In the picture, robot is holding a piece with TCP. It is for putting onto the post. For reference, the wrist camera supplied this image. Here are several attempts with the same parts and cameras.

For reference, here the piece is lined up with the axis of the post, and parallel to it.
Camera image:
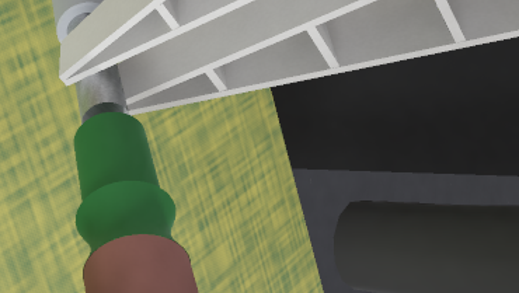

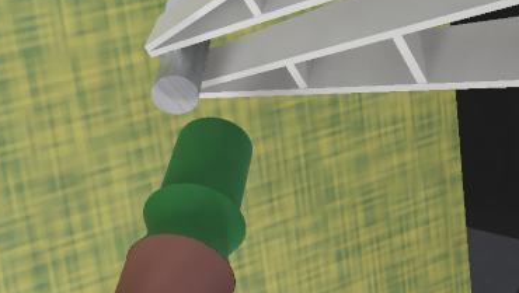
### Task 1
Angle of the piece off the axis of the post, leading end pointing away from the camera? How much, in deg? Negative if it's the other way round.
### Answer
0

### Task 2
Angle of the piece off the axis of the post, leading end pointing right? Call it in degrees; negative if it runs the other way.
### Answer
+4

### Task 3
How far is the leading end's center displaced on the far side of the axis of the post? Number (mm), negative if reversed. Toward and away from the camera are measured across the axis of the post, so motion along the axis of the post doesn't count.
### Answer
0

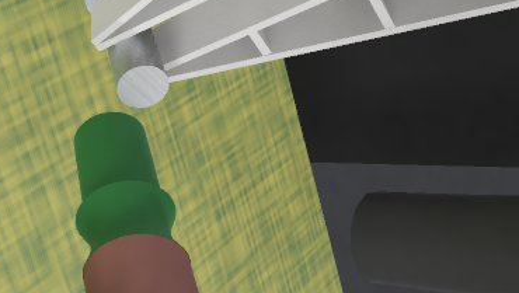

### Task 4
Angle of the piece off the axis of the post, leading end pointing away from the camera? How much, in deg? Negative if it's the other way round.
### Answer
0

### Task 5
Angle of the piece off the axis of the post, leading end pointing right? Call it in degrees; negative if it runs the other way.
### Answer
0

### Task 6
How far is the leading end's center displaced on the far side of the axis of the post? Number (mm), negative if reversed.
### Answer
+10

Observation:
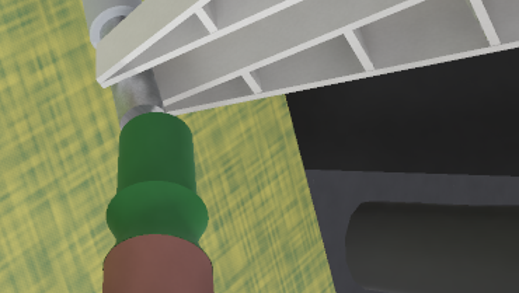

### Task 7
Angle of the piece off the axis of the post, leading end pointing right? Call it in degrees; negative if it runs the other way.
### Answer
+9

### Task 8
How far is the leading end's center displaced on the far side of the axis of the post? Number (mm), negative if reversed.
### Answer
-2

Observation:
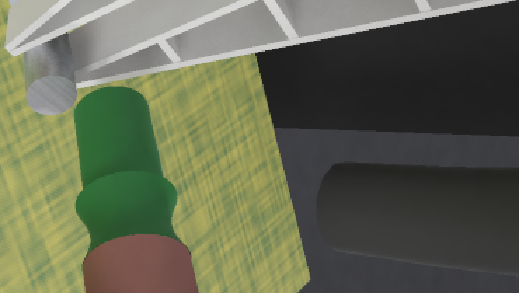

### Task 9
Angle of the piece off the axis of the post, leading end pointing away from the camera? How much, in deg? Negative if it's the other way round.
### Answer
-6

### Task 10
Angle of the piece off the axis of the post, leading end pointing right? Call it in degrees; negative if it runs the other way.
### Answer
+1

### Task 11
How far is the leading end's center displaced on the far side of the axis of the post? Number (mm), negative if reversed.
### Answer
+4

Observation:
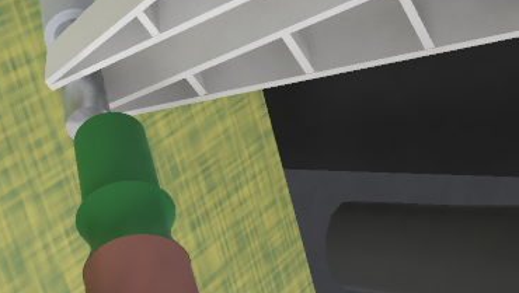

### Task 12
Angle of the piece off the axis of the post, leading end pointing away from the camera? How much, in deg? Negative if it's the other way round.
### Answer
0

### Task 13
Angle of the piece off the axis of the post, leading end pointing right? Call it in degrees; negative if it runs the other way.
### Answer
0

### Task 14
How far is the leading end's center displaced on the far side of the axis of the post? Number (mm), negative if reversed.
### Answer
-3
